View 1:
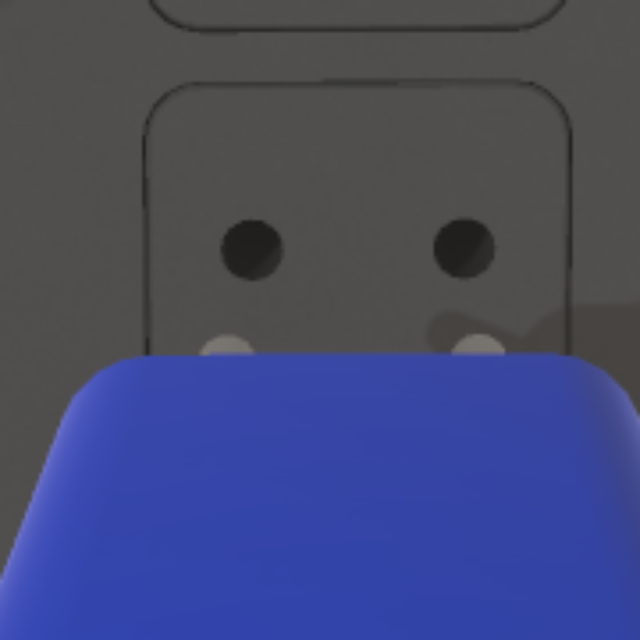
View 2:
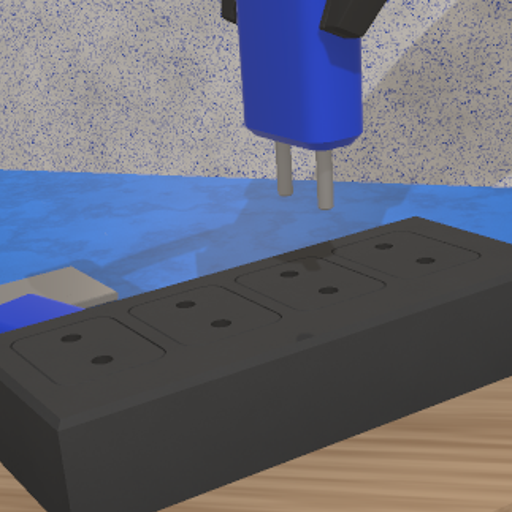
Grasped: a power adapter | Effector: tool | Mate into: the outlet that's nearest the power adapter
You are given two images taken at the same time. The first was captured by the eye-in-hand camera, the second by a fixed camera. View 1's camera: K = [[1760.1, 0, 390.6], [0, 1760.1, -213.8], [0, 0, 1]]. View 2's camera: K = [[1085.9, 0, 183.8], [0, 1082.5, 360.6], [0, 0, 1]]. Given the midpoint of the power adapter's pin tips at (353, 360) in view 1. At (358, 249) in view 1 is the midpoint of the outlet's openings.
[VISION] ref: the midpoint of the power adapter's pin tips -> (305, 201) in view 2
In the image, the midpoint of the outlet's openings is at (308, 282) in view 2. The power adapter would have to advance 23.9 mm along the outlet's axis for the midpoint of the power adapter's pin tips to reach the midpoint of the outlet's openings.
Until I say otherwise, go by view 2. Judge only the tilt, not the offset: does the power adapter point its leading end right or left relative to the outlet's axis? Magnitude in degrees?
0°
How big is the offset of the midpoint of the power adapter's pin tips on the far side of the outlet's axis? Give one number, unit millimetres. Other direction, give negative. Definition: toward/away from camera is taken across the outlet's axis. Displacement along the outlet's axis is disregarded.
0
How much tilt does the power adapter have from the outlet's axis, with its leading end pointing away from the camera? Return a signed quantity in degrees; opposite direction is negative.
0
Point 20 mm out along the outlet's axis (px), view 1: (360, 338)
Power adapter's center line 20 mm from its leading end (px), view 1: (351, 487)
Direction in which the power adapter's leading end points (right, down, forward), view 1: [-0.02, -0.09, 1.00]
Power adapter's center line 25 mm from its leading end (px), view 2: (301, 111)
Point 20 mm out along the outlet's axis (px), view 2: (304, 214)
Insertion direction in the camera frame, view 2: [0.10, 0.91, 0.40]
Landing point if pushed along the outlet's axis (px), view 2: (309, 282)
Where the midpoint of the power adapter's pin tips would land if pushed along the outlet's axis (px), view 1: (352, 249)
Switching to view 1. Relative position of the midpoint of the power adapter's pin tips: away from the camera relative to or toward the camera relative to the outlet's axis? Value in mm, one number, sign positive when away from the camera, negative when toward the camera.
0
